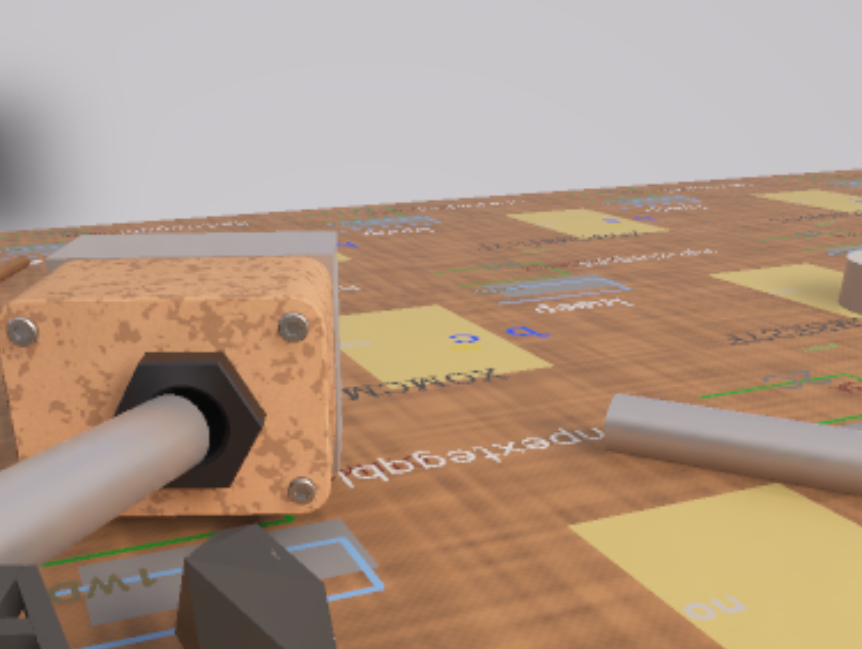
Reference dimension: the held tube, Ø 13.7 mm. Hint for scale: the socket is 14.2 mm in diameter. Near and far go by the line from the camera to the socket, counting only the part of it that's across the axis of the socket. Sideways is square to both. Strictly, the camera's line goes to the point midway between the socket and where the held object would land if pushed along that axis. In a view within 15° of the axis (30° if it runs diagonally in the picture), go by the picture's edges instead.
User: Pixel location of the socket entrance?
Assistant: (185, 428)
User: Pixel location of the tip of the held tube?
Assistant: (174, 432)
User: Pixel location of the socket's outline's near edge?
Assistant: (201, 394)
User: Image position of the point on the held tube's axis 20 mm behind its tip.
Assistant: (114, 466)
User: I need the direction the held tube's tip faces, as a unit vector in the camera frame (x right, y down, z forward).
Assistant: [0.29, -0.32, 0.90]
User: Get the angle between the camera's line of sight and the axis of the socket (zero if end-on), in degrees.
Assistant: 23
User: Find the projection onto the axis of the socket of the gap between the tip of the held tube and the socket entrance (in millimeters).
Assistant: 2
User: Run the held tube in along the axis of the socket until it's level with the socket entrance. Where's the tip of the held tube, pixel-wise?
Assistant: (176, 428)
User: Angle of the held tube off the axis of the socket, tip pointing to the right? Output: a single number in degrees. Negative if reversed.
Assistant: 17
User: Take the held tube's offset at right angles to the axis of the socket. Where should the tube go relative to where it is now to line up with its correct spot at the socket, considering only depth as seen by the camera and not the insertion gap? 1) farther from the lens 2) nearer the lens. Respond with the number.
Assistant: 2
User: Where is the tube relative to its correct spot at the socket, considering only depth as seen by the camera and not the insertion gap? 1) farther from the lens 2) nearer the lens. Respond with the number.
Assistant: 1
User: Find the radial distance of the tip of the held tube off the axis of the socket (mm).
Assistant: 2
